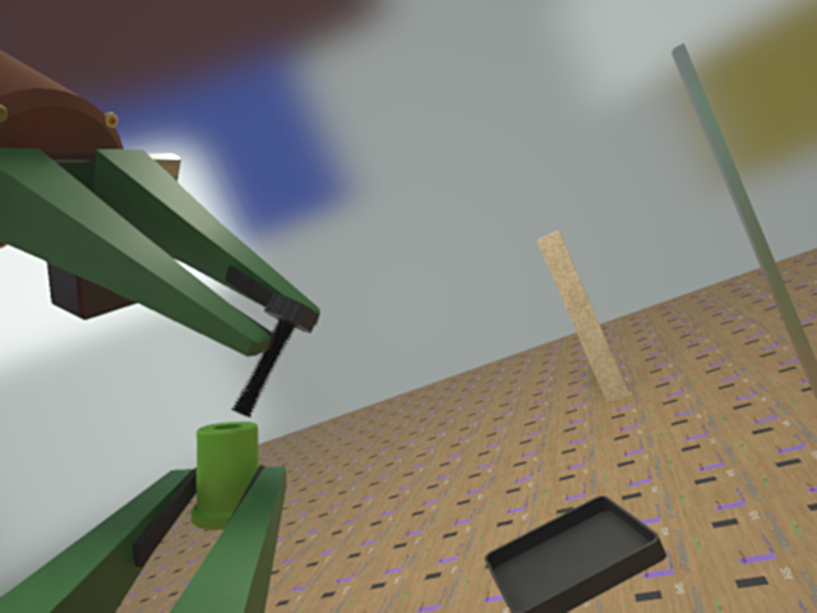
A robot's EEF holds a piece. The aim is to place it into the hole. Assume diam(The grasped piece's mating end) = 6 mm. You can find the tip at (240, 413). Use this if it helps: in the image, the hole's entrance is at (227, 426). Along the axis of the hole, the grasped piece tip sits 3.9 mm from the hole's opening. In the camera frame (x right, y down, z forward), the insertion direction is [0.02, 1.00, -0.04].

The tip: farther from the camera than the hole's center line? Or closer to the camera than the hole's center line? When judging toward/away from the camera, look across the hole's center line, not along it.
closer

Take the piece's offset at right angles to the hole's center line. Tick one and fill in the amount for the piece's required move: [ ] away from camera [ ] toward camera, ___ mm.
Away from camera, 3.7 mm

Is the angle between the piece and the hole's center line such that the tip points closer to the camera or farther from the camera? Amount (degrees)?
closer, 3°

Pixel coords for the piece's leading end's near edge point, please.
(241, 414)

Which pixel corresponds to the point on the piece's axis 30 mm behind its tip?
(292, 313)

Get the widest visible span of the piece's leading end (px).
22 px

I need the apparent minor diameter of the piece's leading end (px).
2 px

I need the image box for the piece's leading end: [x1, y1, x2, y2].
[230, 409, 251, 418]

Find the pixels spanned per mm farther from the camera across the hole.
0.7

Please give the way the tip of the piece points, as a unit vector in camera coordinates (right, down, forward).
[-0.40, 0.89, -0.23]

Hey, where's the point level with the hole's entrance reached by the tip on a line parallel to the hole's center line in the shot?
(241, 428)
